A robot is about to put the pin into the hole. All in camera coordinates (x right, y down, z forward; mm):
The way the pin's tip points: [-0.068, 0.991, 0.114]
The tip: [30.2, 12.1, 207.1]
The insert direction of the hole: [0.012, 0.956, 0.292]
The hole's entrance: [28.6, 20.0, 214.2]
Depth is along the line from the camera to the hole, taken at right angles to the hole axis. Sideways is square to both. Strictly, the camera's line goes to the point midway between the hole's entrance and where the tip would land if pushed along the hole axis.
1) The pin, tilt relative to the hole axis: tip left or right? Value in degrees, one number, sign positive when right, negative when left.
-3

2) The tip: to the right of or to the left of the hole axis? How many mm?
2 mm right

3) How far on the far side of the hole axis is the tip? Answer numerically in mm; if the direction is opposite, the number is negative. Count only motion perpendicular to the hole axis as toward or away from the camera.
-4

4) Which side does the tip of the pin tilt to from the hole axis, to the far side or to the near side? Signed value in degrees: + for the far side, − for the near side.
-11
